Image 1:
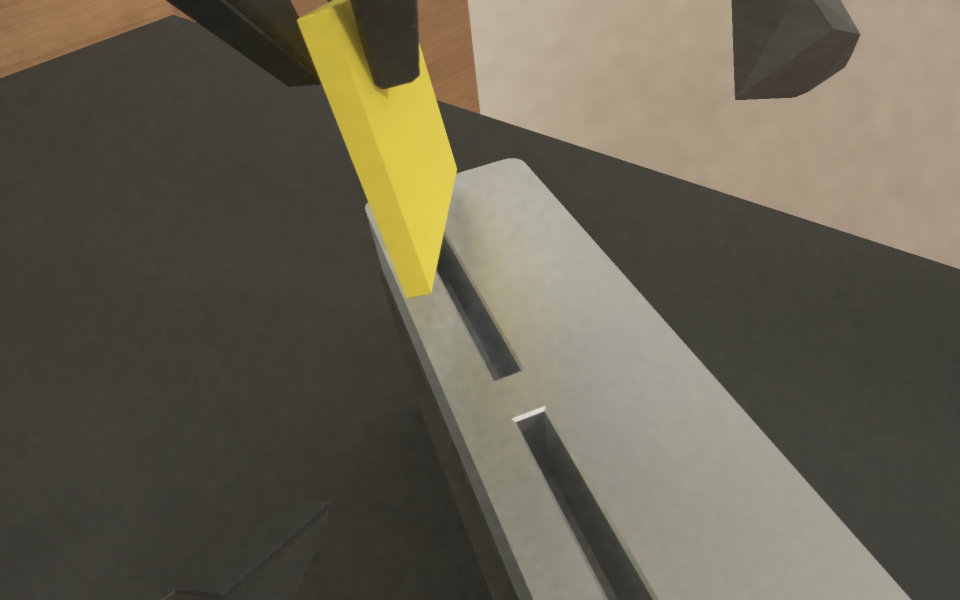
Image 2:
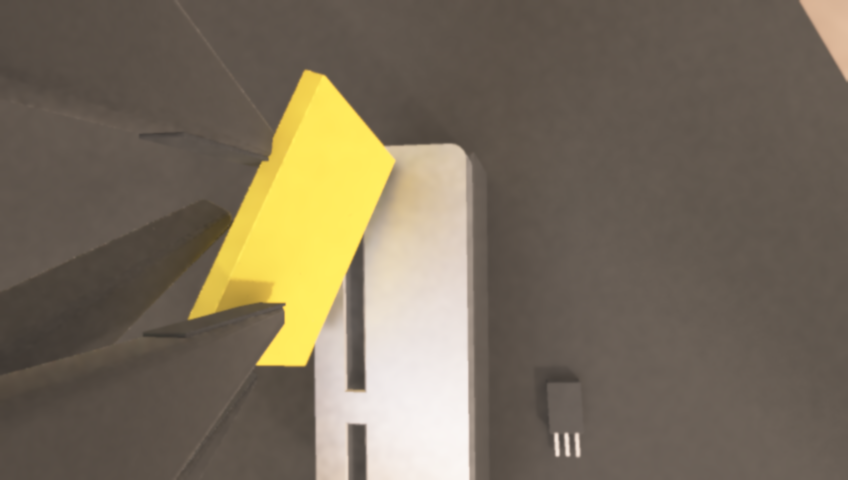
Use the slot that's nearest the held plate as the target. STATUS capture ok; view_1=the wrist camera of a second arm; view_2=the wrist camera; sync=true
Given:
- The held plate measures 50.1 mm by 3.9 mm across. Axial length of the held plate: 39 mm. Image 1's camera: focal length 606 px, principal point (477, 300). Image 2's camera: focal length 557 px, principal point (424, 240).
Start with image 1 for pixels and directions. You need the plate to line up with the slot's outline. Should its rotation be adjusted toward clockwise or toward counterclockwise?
It should be adjusted toward counterclockwise.
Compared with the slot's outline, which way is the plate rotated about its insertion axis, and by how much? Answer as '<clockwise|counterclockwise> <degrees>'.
clockwise 21
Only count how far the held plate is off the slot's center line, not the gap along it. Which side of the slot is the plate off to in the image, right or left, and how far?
Left, 1.3 mm
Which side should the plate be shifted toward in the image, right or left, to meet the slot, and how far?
Right, 1.3 mm
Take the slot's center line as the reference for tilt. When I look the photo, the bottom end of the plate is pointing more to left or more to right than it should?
right
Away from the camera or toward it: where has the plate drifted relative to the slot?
Away from it
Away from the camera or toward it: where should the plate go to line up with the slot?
Toward it
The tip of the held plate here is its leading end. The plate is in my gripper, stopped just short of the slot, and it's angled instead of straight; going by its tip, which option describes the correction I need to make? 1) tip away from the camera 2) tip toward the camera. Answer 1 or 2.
1
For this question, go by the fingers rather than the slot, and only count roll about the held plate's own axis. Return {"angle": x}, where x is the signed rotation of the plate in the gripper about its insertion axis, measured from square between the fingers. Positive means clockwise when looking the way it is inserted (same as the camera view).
{"angle": 21}
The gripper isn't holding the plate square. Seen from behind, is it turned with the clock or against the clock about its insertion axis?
It's turned with the clock.
